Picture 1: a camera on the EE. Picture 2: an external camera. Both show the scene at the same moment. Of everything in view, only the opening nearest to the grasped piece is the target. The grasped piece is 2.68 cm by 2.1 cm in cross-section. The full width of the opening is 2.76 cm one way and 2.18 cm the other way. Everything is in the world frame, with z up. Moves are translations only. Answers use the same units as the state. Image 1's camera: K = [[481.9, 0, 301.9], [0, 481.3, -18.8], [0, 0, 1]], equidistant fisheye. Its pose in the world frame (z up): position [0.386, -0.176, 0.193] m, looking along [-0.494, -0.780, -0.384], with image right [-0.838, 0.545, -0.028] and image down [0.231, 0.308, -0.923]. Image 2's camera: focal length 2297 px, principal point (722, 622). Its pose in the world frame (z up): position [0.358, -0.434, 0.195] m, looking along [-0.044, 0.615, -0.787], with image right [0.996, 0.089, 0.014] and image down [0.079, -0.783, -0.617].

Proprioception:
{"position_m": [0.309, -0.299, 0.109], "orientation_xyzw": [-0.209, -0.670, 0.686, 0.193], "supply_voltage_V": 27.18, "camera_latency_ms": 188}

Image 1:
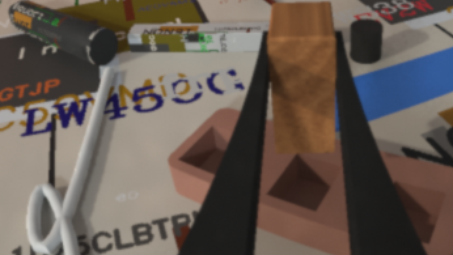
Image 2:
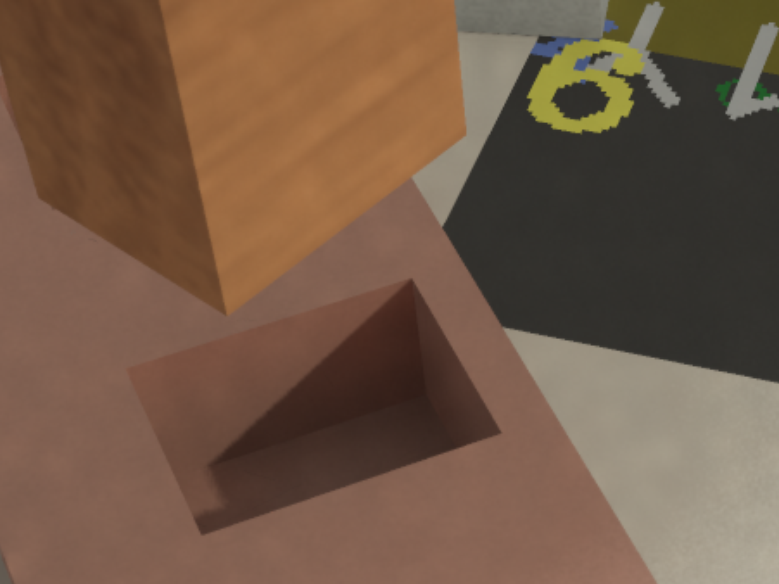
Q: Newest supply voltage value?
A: 27.18 V
